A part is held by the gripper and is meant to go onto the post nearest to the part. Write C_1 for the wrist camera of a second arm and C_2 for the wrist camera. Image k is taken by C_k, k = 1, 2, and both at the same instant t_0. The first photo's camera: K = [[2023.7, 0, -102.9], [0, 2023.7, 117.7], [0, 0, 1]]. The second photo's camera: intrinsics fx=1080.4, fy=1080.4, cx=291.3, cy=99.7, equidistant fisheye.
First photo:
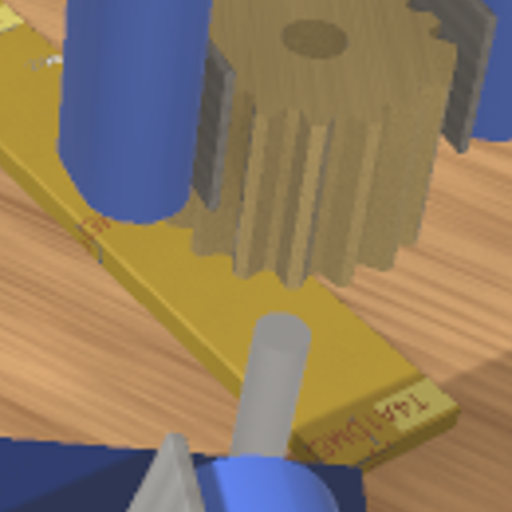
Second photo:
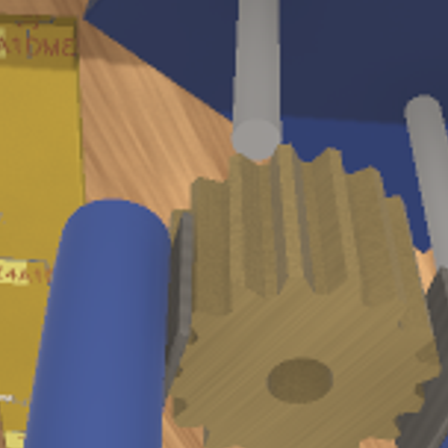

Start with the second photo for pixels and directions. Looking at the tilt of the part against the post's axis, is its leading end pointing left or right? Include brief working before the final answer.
Leading end at (288, 244)
20 mm back along its center line: (298, 358)
If it were straight, that would be at (291, 356)
The difference has a component of 6.7 px right
At about 8.99 px/mm, that's 6.7 / 8.99 = 0.7 mm
Its tail end leans asin(0.7 / 20) = 2° that way, so its leading end points left
Answer: left
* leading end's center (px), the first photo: (289, 198)
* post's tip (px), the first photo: (283, 332)
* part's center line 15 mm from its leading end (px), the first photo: (305, 99)
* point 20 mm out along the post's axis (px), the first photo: (308, 212)
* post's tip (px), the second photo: (256, 140)
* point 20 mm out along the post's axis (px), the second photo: (255, 225)
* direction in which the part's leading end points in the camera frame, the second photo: [-0.06, -0.53, 0.85]
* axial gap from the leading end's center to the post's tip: 24.3 mm
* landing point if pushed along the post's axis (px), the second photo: (285, 139)
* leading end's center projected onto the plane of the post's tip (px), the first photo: (259, 346)
